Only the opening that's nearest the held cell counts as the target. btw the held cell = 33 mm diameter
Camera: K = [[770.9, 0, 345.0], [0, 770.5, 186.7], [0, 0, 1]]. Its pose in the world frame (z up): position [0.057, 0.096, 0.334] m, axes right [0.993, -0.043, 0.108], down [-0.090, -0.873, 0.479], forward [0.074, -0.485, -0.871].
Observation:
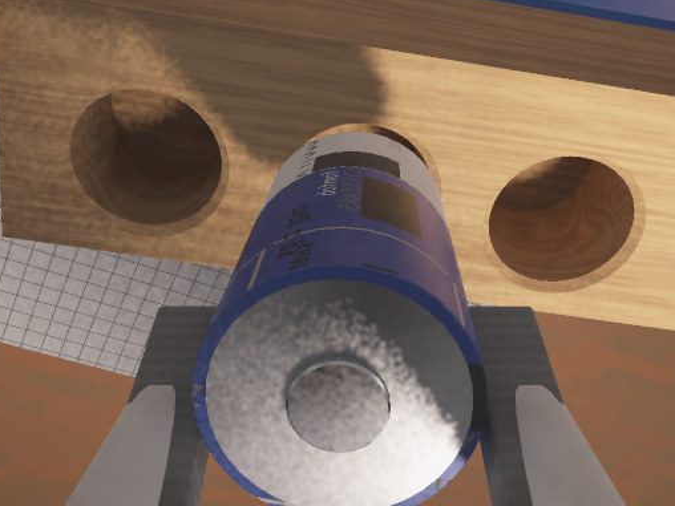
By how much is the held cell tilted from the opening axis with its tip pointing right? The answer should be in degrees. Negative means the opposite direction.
2
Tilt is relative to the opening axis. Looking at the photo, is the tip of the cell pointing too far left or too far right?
It's pointing too far right.
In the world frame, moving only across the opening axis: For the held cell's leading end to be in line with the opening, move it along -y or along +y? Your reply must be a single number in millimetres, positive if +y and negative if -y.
-10
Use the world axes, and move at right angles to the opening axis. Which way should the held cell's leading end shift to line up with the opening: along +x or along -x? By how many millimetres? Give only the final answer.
1 mm +x
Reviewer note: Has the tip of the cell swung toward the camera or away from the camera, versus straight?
The tip has swung 10° away from the camera.
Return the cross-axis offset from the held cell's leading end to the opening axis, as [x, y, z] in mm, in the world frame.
[0.7, -10.2, 0.3]
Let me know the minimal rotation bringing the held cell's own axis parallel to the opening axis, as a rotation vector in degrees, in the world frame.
[10, 2, 1]
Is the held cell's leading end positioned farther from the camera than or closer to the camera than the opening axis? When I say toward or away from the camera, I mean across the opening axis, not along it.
Closer
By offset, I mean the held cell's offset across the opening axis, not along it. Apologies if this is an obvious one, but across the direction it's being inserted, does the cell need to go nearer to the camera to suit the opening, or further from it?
further
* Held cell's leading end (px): (354, 217)
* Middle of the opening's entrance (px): (358, 195)
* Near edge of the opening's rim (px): (356, 127)
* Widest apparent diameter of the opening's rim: 149 px
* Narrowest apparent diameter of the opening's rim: 130 px
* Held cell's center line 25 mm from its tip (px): (349, 271)
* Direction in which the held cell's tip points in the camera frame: [0.04, -0.30, 0.95]
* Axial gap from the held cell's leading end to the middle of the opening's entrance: 27 mm
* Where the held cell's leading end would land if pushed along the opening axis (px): (353, 154)
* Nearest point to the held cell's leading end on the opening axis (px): (360, 263)
